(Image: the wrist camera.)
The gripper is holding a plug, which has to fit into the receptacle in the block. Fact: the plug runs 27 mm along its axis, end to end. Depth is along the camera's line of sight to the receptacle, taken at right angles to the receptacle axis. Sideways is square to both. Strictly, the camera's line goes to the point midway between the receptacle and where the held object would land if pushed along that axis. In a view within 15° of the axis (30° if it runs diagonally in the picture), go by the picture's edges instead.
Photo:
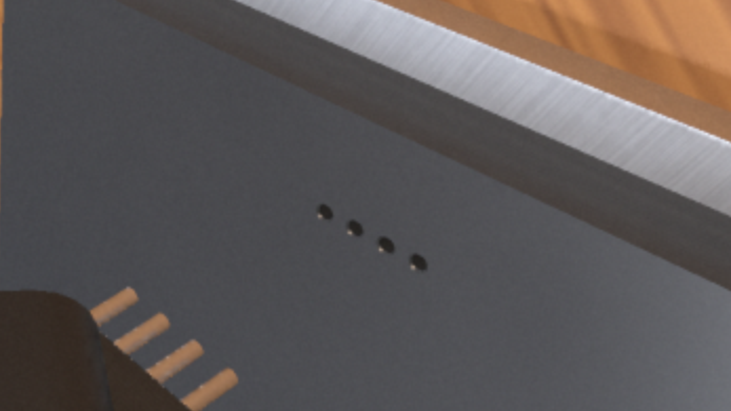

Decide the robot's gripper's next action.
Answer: Tilt the plug's back end 5° toward the camera, pivoting on its tip. Twist it 4° counterclockwise, as seen from its back end. Shift the plug 3 mm down in the image and 13 mm away from the camera. Then guide it straight in.
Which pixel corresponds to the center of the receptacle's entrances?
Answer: (370, 237)
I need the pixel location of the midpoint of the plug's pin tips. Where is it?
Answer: (179, 334)
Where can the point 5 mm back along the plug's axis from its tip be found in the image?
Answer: (134, 364)
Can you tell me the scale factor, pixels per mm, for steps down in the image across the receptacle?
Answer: 10.8
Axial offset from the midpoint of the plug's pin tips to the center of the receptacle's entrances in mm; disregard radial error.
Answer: 37 mm
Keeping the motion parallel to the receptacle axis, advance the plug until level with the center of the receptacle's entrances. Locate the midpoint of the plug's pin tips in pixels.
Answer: (432, 156)
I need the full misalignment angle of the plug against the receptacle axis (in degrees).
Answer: 5
